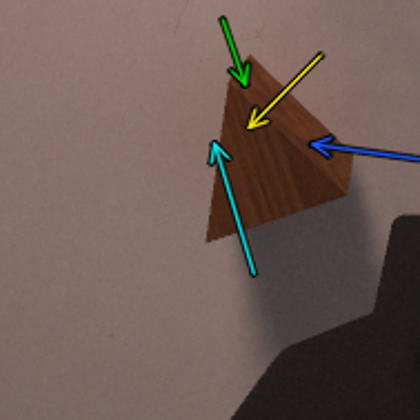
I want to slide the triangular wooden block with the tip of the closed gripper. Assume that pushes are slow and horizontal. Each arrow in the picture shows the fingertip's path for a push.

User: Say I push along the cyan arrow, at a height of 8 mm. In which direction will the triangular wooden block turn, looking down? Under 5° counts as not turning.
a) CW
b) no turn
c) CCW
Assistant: a
